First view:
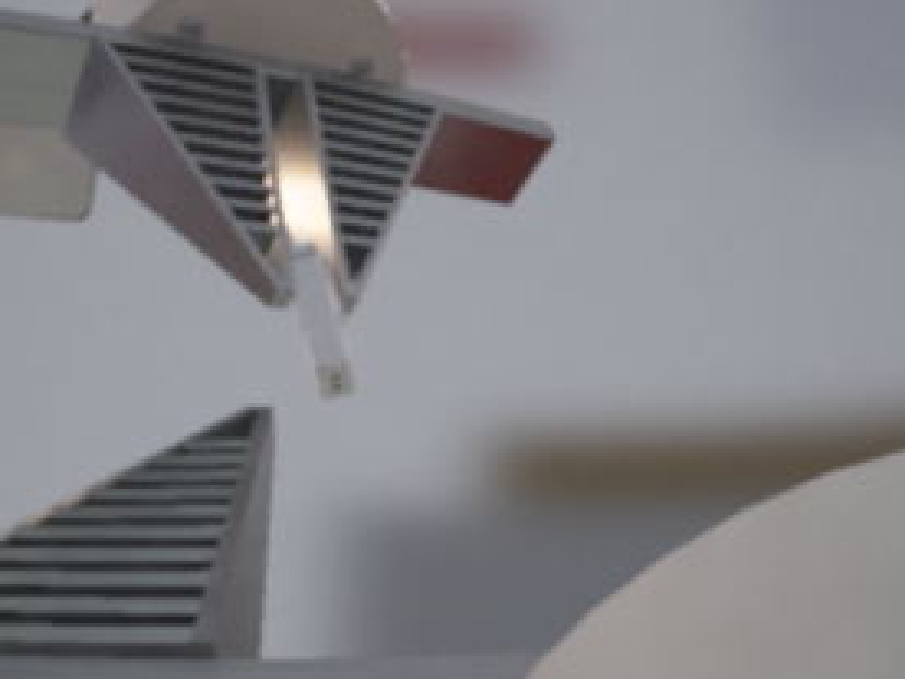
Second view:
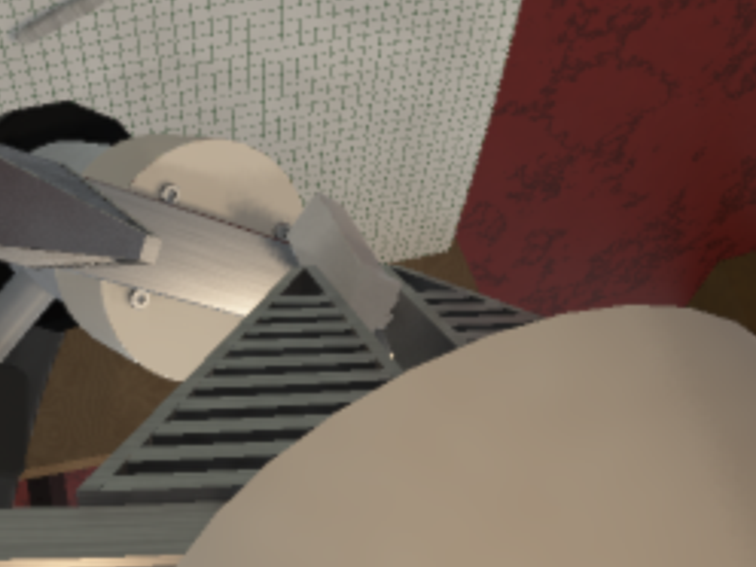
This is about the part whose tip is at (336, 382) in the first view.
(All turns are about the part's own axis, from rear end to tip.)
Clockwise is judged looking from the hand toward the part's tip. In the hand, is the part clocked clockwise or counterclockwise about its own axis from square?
Clockwise

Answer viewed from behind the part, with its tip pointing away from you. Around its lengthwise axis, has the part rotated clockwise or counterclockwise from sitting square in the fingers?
Clockwise
